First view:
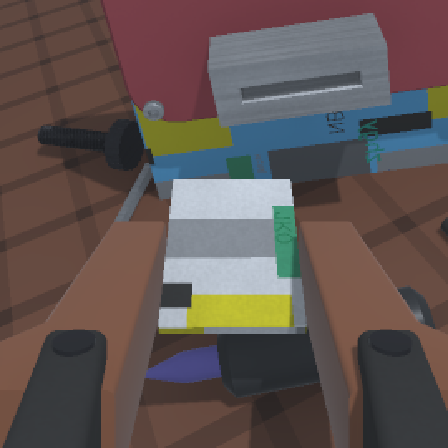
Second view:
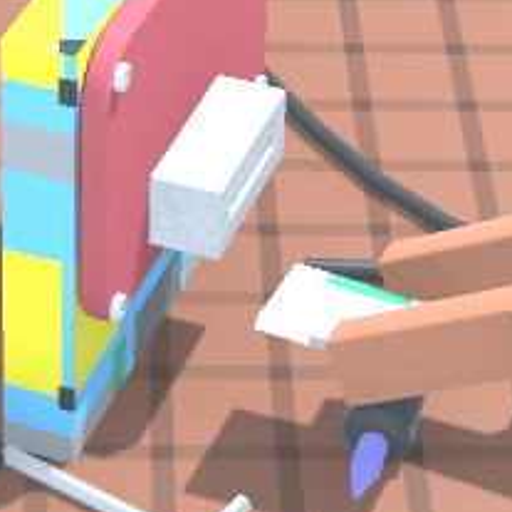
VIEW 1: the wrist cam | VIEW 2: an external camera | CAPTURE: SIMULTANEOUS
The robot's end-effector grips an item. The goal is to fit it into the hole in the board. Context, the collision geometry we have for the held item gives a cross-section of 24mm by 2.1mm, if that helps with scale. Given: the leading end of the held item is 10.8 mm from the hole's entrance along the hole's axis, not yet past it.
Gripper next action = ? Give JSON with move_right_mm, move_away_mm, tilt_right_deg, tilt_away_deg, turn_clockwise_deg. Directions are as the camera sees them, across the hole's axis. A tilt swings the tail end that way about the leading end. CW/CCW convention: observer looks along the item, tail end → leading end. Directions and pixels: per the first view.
{"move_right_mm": 15.7, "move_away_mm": -14.7, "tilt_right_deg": 0, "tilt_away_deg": -4, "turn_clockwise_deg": -10}
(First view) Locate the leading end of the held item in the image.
(231, 182)
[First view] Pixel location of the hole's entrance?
(300, 87)
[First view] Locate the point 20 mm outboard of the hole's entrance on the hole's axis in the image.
(311, 150)
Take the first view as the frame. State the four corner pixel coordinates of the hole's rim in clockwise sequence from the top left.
(240, 89), (360, 72), (361, 85), (243, 101)
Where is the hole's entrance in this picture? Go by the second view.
(253, 173)
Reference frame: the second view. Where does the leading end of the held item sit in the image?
(275, 295)
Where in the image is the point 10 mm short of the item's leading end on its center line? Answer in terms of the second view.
(326, 310)
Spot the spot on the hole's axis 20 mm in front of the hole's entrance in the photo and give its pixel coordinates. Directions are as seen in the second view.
(354, 197)
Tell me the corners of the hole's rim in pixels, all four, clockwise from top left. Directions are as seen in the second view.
(275, 131), (274, 145), (230, 216), (231, 202)
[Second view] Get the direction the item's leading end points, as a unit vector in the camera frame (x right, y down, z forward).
[-0.93, -0.25, 0.27]
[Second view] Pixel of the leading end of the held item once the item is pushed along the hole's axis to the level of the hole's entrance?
(220, 281)
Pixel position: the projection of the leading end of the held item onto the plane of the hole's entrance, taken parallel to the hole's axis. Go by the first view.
(232, 147)
